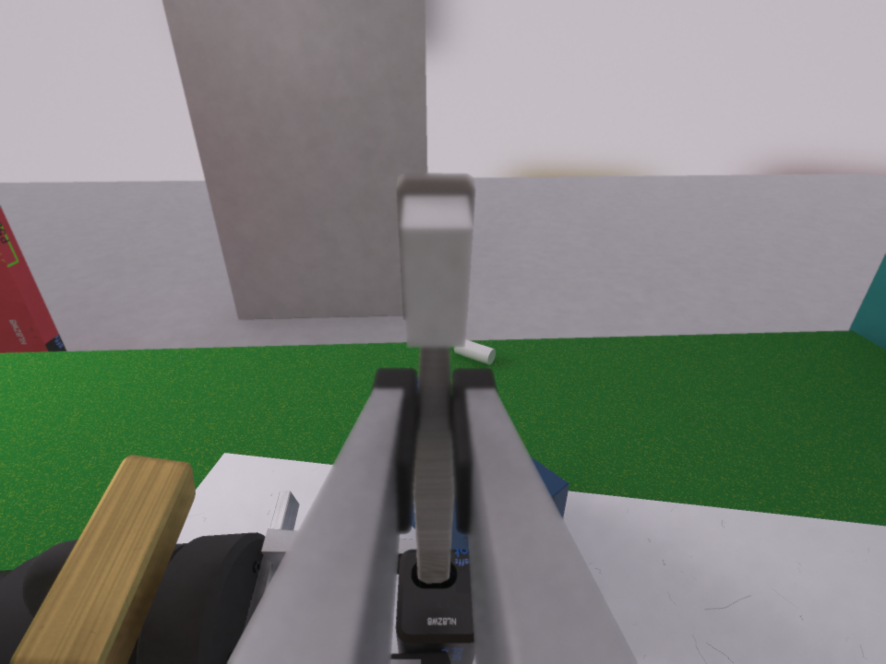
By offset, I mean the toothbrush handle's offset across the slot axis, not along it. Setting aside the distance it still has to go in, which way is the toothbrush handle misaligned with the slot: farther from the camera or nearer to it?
Nearer
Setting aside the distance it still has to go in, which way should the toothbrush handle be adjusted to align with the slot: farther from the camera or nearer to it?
Farther
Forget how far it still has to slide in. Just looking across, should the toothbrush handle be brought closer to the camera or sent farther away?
farther away
